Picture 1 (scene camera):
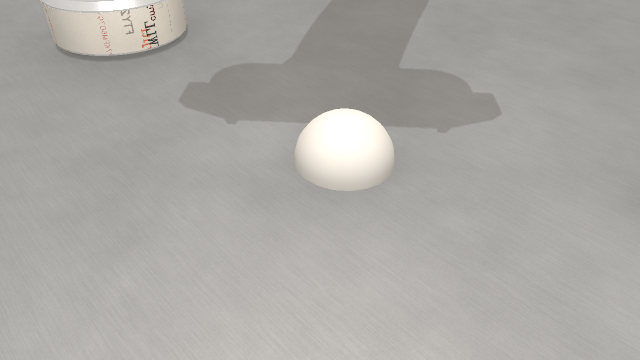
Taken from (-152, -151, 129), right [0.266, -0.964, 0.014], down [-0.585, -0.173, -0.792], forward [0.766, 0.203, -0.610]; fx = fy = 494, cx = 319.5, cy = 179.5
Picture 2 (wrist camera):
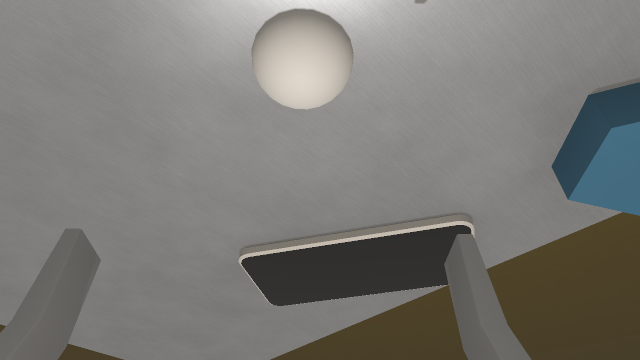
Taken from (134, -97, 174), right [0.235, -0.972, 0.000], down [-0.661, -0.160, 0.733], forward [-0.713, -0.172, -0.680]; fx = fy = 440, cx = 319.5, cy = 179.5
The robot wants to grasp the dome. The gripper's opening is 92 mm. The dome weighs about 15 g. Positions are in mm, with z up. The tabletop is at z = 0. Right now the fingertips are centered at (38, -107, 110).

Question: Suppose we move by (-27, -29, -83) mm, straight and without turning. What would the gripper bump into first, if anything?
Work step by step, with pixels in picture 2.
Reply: Path of the gripper's tip: (272, 248) to (342, 133)
Height above the table: 110 mm to 27 mm
Nothing is in the way.
Answer: Nothing

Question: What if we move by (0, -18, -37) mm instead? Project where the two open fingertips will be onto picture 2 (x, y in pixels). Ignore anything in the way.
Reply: (191, 156) and (477, 161)

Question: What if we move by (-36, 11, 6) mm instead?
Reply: (63, 325) and (369, 328)

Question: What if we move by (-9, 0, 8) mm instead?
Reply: (85, 293) and (440, 297)
